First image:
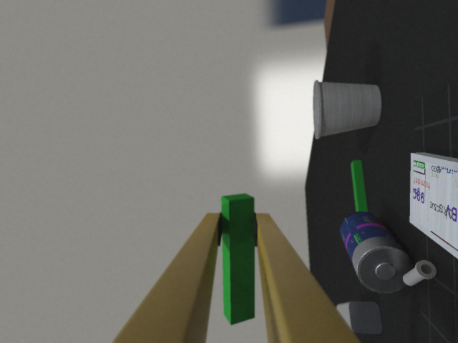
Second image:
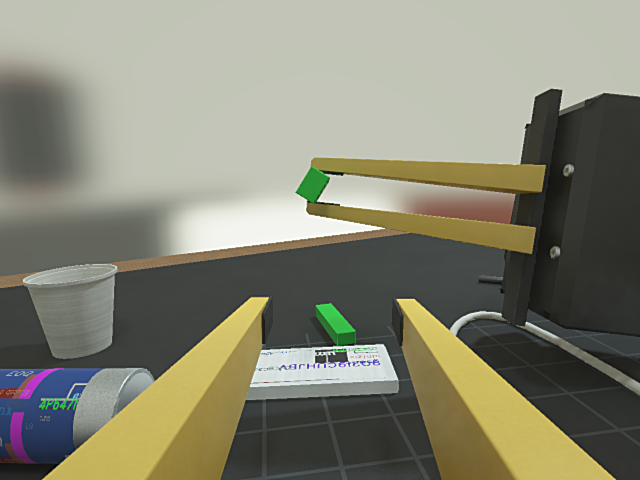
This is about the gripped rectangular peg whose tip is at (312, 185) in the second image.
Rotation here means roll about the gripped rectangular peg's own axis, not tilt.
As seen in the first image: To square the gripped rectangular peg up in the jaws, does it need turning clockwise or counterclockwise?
clockwise
